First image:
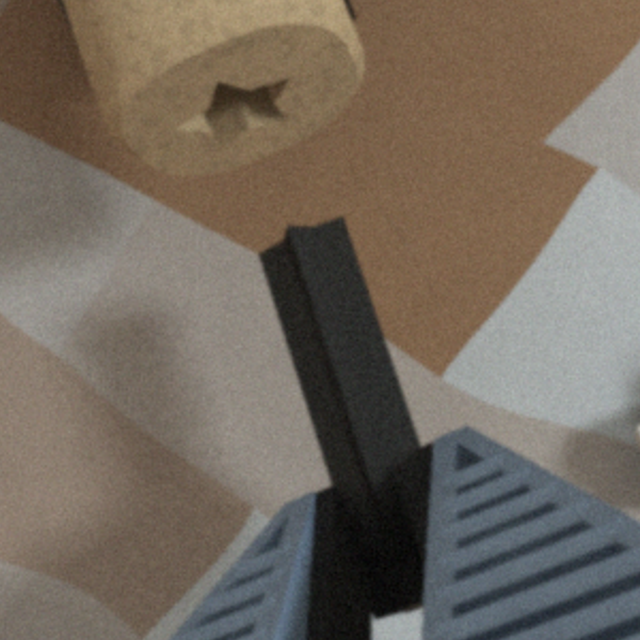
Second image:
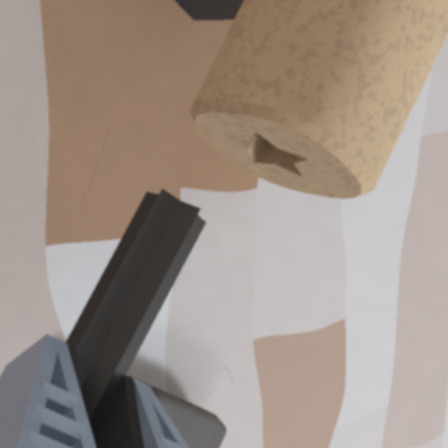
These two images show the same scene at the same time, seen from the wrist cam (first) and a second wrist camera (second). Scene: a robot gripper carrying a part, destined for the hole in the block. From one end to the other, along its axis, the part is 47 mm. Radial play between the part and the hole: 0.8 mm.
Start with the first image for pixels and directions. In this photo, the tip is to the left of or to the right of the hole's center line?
Right
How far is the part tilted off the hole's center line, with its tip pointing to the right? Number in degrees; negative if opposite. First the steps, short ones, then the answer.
Tip at [305, 239]
30 mm back along its center line: [380, 467]
If it were straight, that would be at [390, 463]
The difference has a component of 10.0 px to the left
At about 8.52 px/mm, that's 10.0 / 8.52 = 1.2 mm
Its rear end leans asin(1.2 / 30) = 2° that way, so its tip points to the right
Final answer: 2
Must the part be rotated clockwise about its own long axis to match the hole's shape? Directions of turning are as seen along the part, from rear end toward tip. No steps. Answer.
Yes
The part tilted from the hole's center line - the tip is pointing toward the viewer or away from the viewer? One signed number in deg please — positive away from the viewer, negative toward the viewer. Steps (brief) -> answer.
If it were straight, the part would be seen about 67° from end-on
It's seen about 67° from end-on
Its rear end leans 67 - 67 = 0°
Final answer: 0
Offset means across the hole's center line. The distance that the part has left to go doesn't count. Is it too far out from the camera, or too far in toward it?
Too far out from the camera, 13.7 mm.
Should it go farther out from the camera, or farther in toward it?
Farther in toward the camera, 13.7 mm.
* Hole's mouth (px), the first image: [238, 112]
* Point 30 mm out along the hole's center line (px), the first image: [326, 350]
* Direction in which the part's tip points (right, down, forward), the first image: [-0.30, -0.93, 0.21]
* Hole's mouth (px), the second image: [268, 153]
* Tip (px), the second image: [177, 204]
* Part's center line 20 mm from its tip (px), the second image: [123, 307]
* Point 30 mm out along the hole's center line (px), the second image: [186, 322]
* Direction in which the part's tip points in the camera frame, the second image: [0.48, -0.87, 0.10]
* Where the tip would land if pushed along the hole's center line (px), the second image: [206, 145]
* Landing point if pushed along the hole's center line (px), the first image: [275, 159]
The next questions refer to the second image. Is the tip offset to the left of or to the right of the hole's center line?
Left
